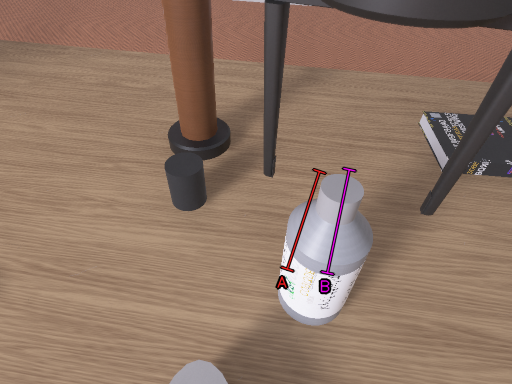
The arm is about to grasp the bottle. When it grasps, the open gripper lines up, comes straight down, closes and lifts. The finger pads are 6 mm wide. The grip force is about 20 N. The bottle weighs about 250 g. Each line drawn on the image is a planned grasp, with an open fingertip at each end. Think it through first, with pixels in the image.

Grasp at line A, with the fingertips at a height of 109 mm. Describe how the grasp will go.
Open fingertips: (287, 269) and (319, 171)
Way in: clear.
The fingers overlap it by 6 mm from their tips.
They meet a corner or a slope.
That's too steep for friction to hold.
Answer: It slips out as the fingers close.
